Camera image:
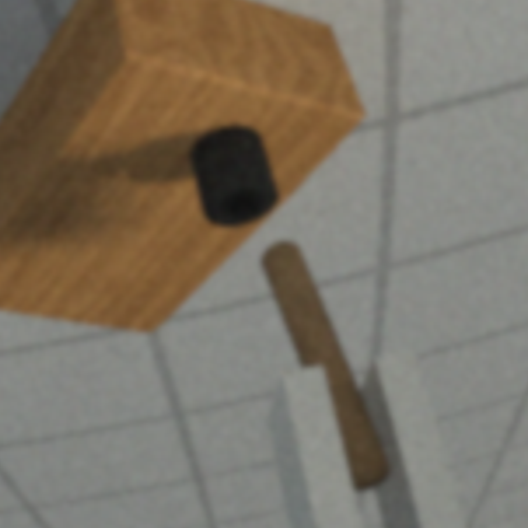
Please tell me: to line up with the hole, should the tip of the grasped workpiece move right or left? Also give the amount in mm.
left, 3 mm
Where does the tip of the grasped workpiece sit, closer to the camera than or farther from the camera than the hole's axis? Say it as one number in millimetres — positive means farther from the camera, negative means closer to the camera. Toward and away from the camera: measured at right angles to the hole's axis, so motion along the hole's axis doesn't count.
-1
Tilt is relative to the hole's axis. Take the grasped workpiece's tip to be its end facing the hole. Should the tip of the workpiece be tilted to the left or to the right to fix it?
The tip should be tilted to the right.
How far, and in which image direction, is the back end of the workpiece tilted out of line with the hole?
7° to the right
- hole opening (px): [240, 204]
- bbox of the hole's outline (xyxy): [216, 189, 265, 218]
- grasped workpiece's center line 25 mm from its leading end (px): [358, 452]
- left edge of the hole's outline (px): [216, 211]
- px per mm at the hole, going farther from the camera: 4.9
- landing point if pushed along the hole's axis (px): [262, 194]
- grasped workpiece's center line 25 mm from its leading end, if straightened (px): [330, 458]
